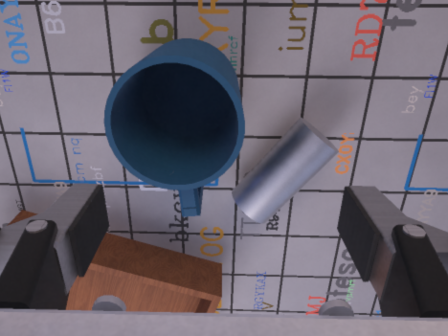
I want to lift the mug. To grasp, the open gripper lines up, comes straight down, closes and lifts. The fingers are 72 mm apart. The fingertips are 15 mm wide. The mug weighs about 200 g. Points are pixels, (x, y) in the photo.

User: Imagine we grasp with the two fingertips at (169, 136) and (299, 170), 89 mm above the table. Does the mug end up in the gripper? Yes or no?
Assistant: No
